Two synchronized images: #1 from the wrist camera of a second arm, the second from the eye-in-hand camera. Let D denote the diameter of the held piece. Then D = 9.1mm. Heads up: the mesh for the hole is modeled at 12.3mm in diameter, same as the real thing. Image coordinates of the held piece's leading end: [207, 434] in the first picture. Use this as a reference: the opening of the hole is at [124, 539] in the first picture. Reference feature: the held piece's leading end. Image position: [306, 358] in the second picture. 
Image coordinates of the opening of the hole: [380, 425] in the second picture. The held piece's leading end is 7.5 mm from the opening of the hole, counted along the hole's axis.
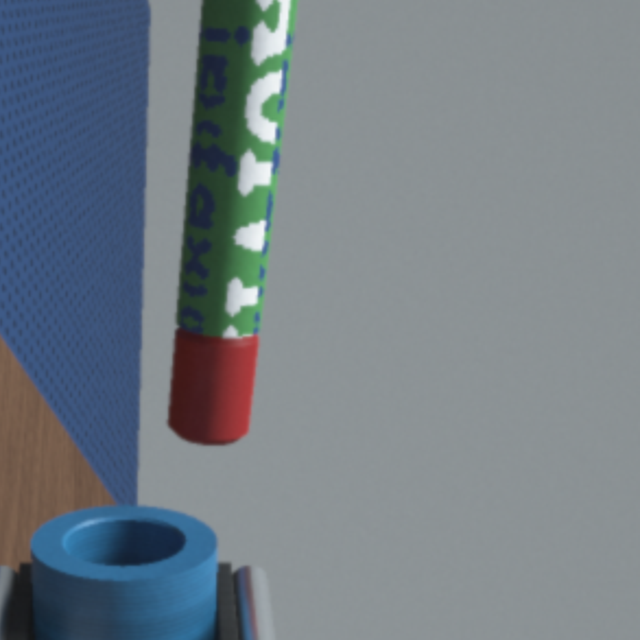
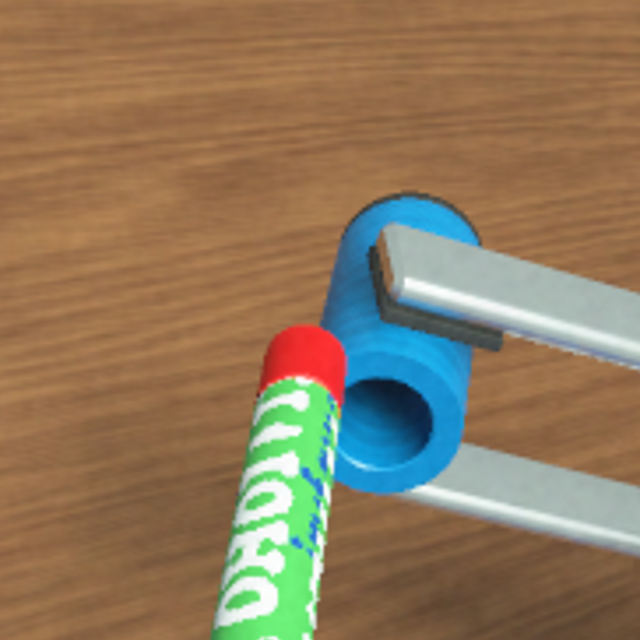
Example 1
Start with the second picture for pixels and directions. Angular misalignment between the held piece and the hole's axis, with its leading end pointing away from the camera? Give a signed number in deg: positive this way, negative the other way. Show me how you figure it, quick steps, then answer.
Leading end at [306, 358]
30 mm back along its center line: [282, 510]
If it were straight, that would be at [265, 523]
The difference has a component of 15.5 px nearer to the camera
At about 8.21 px/mm, that's 15.5 / 8.21 = 1.9 mm
Its back end leans asin(1.9 / 30) = 4° that way, so its leading end points further from the camera
So: 4
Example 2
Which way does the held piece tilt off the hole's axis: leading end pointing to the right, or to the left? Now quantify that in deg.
left, 3°
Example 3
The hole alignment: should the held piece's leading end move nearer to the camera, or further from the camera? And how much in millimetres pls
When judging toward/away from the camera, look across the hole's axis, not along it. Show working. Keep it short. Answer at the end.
The second picture: leading end at [306, 358], hole at [380, 425]
The first picture: leading end at [207, 434], hole at [124, 539]
Let g be the gap along the axis, d the offset away from the second picture's camera, and s the offset to the right in the second picture
s ≈ -9.8 mm
In the second picture it looks -5.6 mm out along the axis: 0.56 g + 0.83 d + 0.03 s = -5.6
In the first picture it looks 11.7 mm out along the axis: 0.92 g - 0.08 d - 0.4 s = 11.7
Solving: g = 7.5 mm, d = -11.4 mm
So: further, 11.4 mm
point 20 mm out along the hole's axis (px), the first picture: [122, 351]
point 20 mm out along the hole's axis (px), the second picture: [361, 528]
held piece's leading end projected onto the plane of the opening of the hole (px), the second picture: [314, 322]
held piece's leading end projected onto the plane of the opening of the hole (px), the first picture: [205, 497]
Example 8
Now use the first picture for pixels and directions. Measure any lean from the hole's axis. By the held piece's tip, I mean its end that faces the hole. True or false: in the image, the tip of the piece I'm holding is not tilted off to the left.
False
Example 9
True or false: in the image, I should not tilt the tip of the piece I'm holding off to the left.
True
